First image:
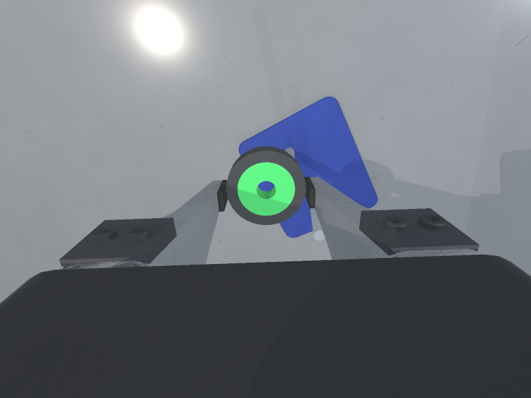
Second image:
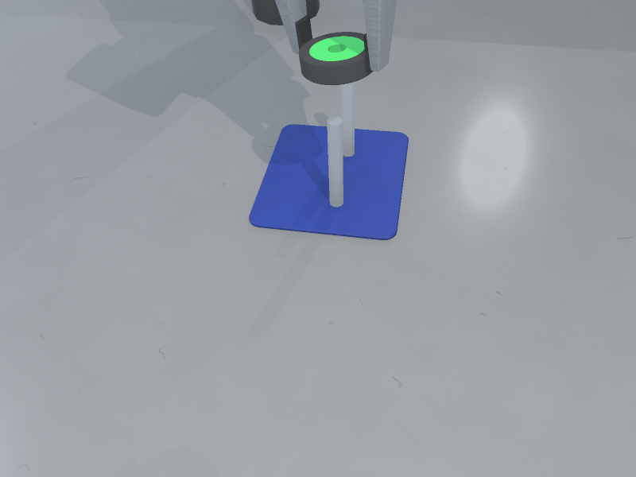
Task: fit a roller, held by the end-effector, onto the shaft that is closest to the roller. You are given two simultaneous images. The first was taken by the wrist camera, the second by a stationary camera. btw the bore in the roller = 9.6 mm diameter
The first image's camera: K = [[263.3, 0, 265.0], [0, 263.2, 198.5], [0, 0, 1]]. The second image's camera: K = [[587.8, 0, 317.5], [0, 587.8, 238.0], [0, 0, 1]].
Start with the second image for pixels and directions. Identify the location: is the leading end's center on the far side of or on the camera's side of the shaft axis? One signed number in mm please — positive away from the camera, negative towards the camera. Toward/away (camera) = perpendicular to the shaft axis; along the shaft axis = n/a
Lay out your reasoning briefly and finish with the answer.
The second image: leading end at (339, 67), shaft at (334, 120)
The first image: leading end at (265, 182), shaft at (287, 174)
Let g be the gap along the axis, d the offset away from the second image's camera, and s the offset to the right in the second image
s ≈ 3.0 mm
In the second image it looks 27.0 mm out along the axis: 0.82 g + 0.57 d = 27.0
In the first image it looks -11.2 mm across the axis (right is positive): 0.64 d - 0.77 s = -11.2
Solving: g = 42.6 mm, d = -13.9 mm
So: -13.9
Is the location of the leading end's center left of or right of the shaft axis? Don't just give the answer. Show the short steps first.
Leading end at (339, 67), shaft at (334, 120)
Gap along the axis ≈ 42.6 mm
Pushed straight on, it lands at (340, 134)
Its miss has a component of 5.2 px right
Scale that way ≈ 1.73 px/mm
Offset = 5.2 / 1.73 = 3.0 mm
So: Right
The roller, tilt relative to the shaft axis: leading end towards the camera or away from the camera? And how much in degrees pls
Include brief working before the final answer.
If it were straight, the roller would be seen about 60° from end-on
It's seen about 64° from end-on
Its rear end leans 64 - 60 = 4° away from the camera, so its leading end points towards the camera
So: 4 degrees towards
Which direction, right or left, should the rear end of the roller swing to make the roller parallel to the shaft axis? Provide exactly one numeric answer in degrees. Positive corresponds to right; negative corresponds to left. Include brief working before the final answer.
Leading end at (339, 67)
10 mm back along its center line: (337, 49)
If it were straight, that would be at (338, 49)
The difference has a component of 1.7 px left
At about 1.98 px/mm, that's 1.7 / 1.98 = 0.9 mm
Its rear end leans asin(0.9 / 10) = 5° that way, so its leading end points right
So: 5
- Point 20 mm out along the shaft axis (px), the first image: (287, 184)
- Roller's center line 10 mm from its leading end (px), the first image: (266, 189)
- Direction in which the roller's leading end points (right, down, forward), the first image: [-0.01, -0.40, 0.92]
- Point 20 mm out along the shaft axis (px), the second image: (334, 91)
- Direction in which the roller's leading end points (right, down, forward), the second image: [0.12, 0.74, 0.66]
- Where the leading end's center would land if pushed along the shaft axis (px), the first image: (272, 161)
